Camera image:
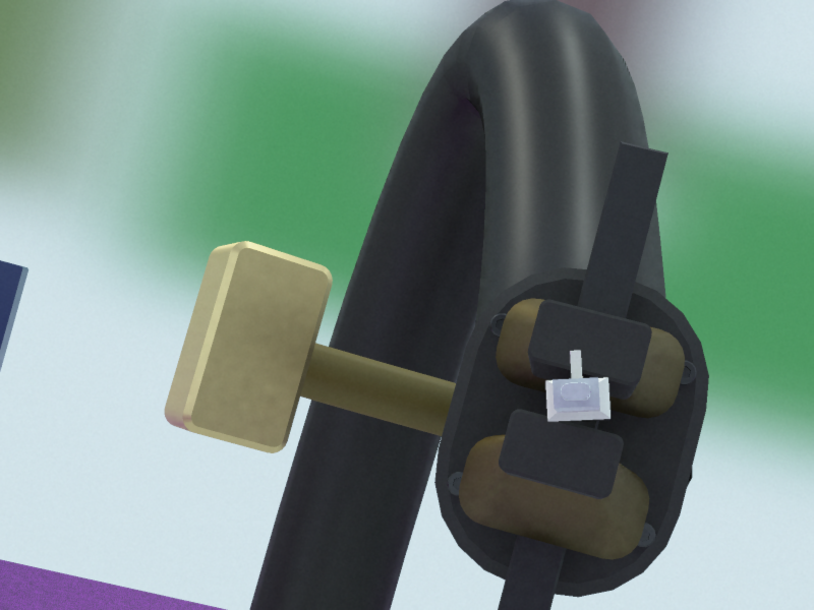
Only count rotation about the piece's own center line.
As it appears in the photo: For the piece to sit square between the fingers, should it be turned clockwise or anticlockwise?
clockwise
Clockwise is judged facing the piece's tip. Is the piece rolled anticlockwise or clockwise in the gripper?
anticlockwise
